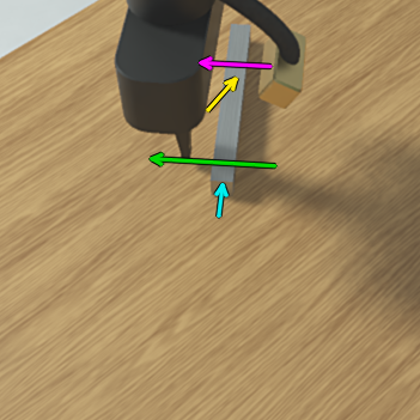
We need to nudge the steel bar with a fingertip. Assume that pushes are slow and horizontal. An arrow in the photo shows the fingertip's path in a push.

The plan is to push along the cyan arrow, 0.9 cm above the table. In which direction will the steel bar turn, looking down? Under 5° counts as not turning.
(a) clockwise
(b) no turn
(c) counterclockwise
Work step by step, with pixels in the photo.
The push goes from (218, 216) to (222, 185).
In the photo, it goes mostly up.
The center of mass is at (232, 104).
The push's line passes through the center of mass.
Pushing up, through the center of mass, slides it with almost no turn.
Answer: b
